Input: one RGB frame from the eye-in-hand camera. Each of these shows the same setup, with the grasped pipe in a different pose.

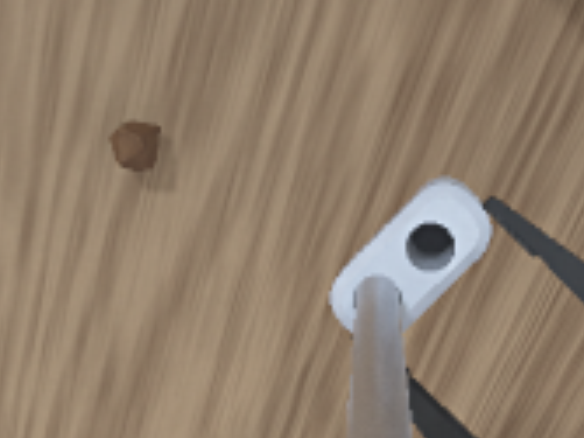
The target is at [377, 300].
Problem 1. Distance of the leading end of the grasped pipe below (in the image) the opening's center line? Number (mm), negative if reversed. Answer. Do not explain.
-1
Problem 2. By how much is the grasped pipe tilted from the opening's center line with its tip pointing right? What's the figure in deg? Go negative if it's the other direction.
-4

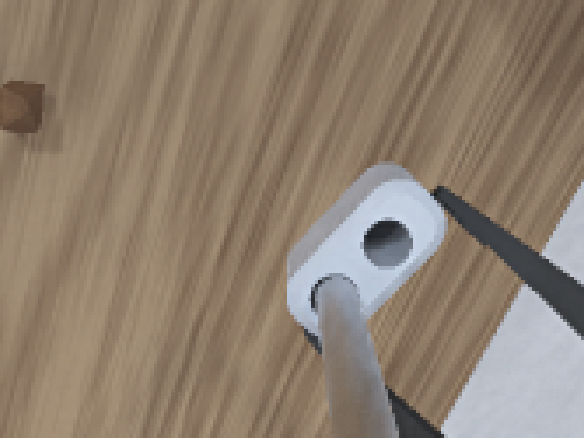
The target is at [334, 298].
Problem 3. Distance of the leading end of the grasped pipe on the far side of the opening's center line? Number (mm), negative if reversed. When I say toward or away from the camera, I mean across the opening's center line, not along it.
0
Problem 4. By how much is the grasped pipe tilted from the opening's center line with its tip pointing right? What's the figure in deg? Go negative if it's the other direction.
0

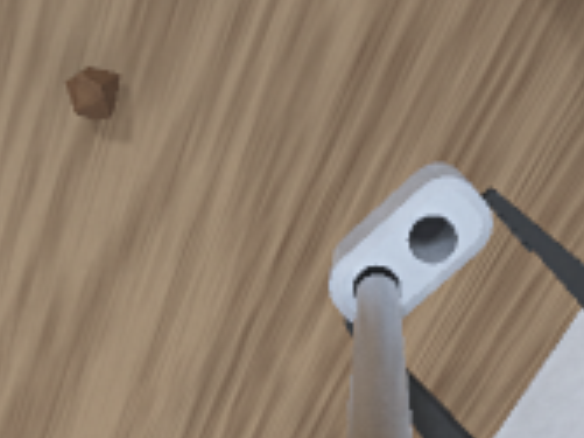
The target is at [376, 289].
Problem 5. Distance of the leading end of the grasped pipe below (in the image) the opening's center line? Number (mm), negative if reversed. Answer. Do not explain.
0
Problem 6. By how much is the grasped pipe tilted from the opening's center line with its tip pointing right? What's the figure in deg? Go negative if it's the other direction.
0

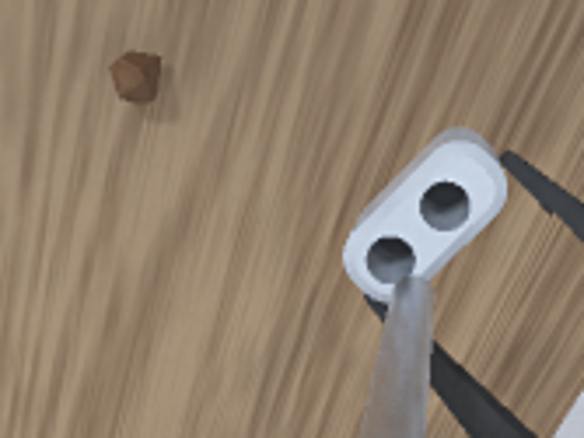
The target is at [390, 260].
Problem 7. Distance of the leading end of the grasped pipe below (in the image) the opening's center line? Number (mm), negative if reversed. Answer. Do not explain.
7
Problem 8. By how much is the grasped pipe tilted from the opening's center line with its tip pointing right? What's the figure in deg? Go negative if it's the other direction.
0

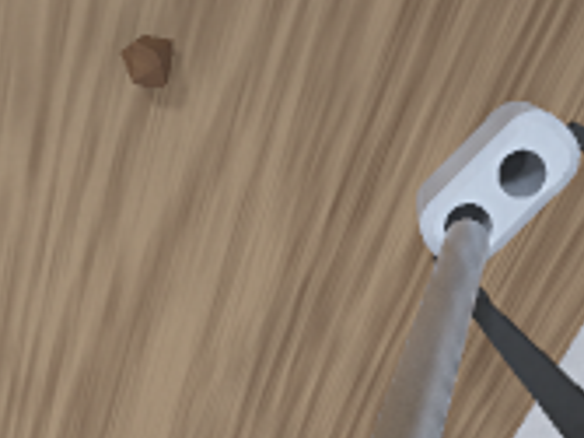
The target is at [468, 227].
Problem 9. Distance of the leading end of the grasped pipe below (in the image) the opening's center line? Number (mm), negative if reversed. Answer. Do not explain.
0
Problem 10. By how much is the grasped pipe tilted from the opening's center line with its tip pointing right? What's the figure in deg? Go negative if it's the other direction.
11

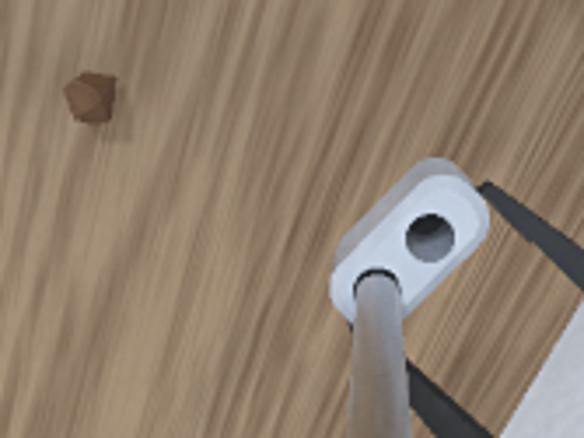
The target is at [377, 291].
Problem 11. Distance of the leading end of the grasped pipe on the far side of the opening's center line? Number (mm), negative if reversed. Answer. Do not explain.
0
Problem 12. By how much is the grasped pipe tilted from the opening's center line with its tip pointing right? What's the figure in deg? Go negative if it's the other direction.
0

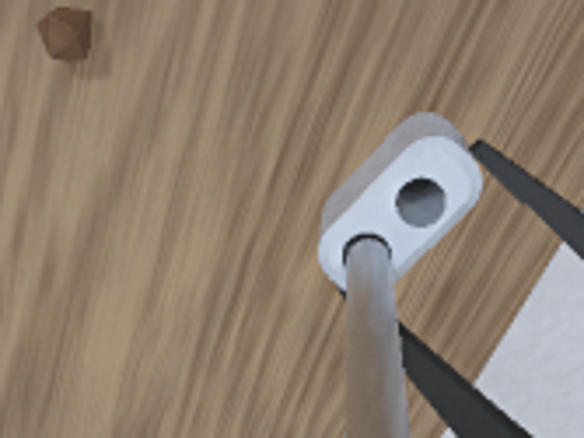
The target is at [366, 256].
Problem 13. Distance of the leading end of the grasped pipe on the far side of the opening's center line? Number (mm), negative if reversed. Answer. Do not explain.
0
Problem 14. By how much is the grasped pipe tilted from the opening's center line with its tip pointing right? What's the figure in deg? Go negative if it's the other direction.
0
